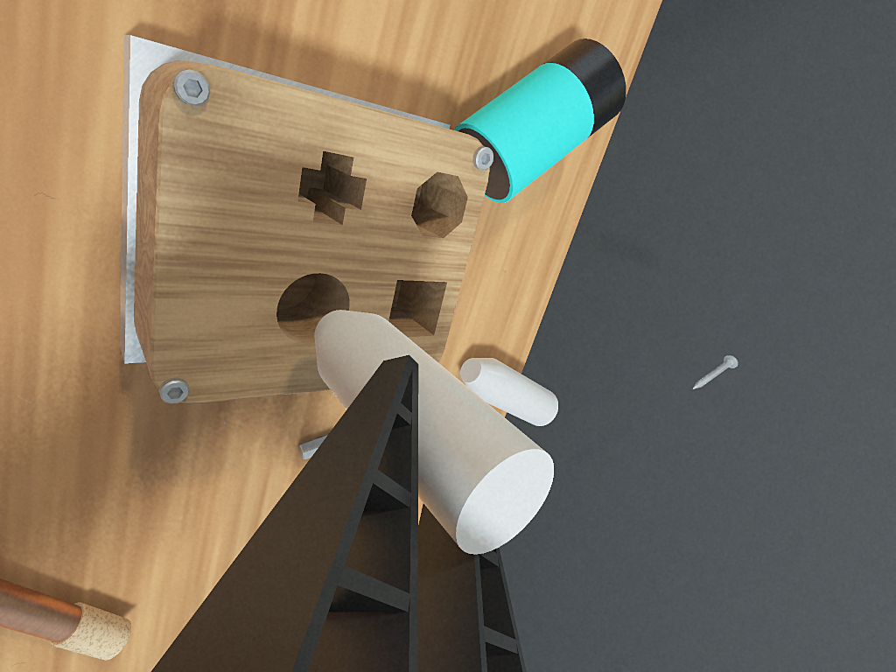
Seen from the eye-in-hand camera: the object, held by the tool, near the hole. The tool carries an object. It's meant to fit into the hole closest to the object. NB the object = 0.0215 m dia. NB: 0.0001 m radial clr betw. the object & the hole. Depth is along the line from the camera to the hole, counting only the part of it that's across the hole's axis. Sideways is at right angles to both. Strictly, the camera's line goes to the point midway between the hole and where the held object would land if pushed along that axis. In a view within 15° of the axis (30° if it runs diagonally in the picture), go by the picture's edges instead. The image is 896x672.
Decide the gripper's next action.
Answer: It's lined up and straight, so guide it straight in.

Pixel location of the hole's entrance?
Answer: (314, 309)

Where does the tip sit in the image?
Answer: (336, 331)

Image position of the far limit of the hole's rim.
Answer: (336, 331)

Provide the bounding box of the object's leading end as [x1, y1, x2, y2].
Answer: [314, 310, 358, 352]

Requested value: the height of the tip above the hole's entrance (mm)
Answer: 15.3 mm

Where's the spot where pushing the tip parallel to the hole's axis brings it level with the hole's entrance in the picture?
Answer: (314, 309)

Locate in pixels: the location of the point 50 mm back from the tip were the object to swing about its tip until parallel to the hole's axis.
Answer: (443, 437)

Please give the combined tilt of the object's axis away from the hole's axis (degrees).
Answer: 0°
